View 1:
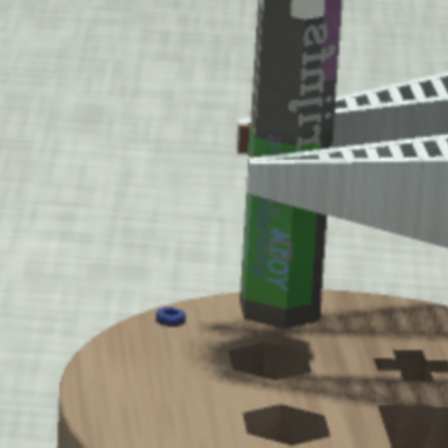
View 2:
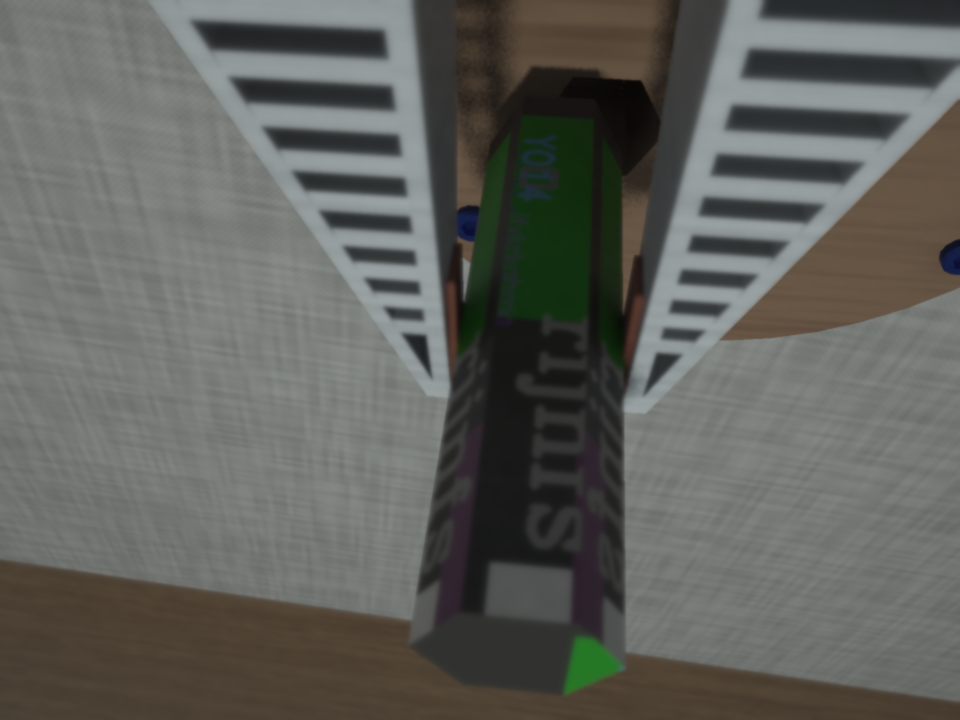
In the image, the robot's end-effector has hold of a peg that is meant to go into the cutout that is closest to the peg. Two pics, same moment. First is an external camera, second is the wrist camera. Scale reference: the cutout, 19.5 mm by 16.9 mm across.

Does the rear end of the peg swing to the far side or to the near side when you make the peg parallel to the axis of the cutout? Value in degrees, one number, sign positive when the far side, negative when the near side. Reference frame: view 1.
0
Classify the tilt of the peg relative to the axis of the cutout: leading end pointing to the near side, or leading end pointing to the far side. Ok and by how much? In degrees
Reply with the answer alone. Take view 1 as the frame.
0 deg
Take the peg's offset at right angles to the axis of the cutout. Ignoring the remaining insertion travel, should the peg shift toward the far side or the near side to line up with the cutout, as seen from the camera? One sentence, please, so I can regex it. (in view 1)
It should shift toward the near side.
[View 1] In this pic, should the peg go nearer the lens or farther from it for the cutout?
Nearer
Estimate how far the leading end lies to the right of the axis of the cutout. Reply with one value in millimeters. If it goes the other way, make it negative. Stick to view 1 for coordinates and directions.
1.4
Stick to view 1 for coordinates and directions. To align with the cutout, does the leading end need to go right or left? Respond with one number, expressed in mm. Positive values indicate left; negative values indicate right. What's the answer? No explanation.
1.4
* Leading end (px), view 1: (279, 311)
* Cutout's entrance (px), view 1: (269, 361)
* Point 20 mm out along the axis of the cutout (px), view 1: (275, 274)
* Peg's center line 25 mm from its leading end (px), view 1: (286, 203)
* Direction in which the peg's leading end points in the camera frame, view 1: [-0.01, 0.96, 0.29]
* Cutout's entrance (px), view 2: (601, 128)
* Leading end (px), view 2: (555, 147)
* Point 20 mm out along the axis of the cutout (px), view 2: (599, 214)
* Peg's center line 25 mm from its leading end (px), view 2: (546, 268)
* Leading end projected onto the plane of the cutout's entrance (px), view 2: (558, 113)
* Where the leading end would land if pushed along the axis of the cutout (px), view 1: (277, 348)
